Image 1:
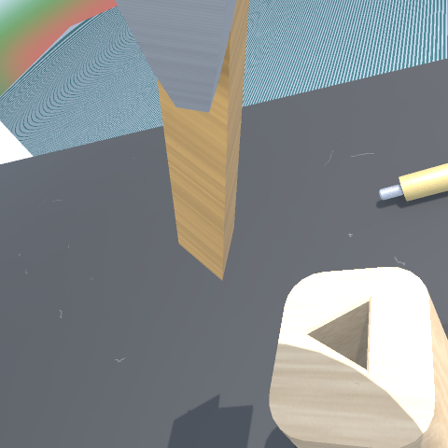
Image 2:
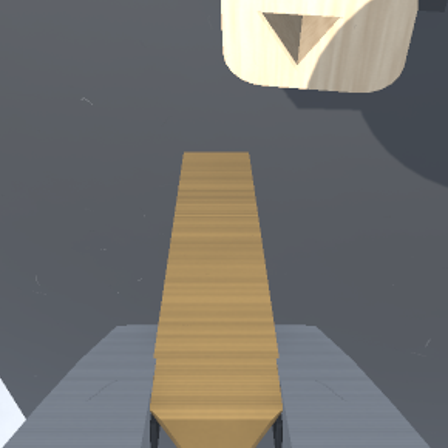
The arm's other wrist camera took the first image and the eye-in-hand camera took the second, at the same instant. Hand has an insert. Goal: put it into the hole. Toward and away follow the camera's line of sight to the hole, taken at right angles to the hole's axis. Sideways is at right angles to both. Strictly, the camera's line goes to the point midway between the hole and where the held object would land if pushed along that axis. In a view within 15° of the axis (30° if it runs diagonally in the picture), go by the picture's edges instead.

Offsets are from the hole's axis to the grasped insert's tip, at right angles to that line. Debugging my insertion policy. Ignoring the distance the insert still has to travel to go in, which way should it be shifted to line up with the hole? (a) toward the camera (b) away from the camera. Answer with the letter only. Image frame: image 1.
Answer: a
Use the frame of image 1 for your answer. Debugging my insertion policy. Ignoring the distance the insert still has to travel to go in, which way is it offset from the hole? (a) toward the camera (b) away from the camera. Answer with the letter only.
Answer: b
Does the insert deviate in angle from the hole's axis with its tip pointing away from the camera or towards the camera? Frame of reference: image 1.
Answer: away
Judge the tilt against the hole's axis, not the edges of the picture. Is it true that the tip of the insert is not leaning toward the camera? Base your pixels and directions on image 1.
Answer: Yes
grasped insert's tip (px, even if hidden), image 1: (211, 251)
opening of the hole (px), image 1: (345, 332)
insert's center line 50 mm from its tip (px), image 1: (210, 153)
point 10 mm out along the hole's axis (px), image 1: (332, 310)
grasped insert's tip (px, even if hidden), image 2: (216, 167)
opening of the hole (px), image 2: (299, 34)
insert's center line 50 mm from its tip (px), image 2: (216, 252)
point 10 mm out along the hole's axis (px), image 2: (296, 61)
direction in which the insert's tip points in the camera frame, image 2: [0.00, -0.31, 0.95]
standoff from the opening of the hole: 13.2 mm
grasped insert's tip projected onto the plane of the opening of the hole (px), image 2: (223, 133)
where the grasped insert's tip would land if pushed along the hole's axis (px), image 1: (230, 276)
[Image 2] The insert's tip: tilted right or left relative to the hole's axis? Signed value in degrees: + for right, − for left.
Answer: -6
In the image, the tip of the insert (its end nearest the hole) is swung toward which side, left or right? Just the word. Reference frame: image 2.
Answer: left
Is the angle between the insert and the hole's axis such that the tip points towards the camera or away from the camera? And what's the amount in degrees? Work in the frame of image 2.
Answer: away, 32°
